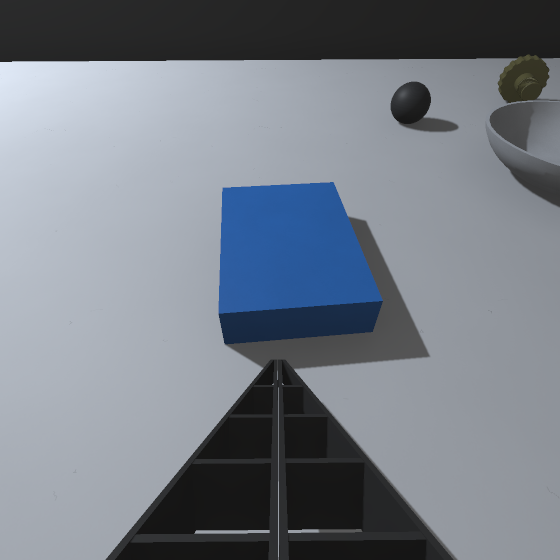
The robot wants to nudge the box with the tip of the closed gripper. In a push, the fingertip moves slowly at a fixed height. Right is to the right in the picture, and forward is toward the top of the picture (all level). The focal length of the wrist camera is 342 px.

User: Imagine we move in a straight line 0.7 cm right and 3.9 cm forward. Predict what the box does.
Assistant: It slides along with almost no turn.

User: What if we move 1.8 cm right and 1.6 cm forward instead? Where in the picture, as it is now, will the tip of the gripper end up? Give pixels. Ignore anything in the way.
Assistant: (316, 340)
